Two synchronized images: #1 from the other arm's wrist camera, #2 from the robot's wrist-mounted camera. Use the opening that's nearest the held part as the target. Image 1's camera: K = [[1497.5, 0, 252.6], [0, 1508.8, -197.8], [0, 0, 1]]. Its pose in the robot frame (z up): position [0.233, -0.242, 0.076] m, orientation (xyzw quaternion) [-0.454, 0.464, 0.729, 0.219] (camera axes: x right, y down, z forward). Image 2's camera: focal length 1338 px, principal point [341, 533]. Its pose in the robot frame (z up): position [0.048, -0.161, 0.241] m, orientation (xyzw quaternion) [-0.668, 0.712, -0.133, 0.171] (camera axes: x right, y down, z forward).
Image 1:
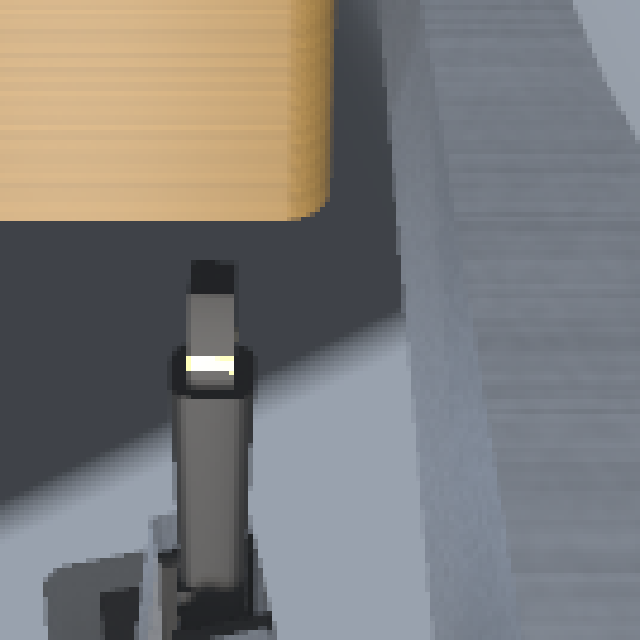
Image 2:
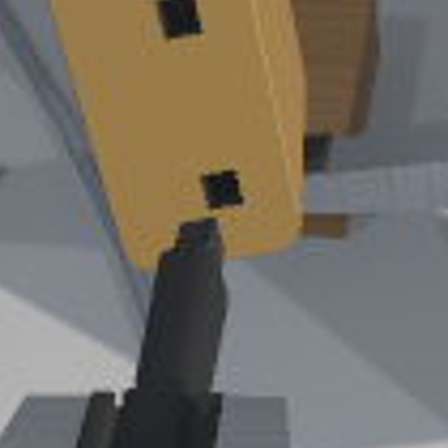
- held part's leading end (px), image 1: [212, 276]
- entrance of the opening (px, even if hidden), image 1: [220, 149]
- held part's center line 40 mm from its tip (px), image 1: [212, 560]
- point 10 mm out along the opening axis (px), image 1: [221, 237]
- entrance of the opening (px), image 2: [221, 189]
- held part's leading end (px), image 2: [202, 236]
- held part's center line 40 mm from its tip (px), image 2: [167, 415]
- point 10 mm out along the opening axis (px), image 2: [216, 222]
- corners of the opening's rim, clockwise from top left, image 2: [199, 175], [235, 169], [243, 204], [208, 210]
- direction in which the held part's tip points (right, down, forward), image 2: [-0.01, -0.57, 0.82]
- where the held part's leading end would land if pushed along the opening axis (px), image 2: [212, 184]
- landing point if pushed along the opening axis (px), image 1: [210, 141]
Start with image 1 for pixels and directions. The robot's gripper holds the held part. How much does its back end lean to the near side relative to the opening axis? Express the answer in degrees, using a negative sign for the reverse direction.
0
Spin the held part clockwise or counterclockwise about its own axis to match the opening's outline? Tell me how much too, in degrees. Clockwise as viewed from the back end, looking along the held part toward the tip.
Can't tell exactly from this view: probably between 27 deg clockwise and 3 deg counterclockwise. I'd look again from closer, or from another side.
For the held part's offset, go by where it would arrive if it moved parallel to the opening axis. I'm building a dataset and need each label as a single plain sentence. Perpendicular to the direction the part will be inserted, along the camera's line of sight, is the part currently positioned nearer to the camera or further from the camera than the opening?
It is positioned further from the camera.
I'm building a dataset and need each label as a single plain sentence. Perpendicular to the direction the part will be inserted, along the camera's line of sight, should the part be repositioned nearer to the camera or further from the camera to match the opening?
It should be repositioned nearer to the camera.
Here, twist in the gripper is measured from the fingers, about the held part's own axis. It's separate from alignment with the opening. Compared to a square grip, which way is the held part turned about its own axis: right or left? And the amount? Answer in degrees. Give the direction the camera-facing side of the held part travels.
Hard to tell from this view: probably between 36 deg left and 6 deg left. A closer look or another angle would help.
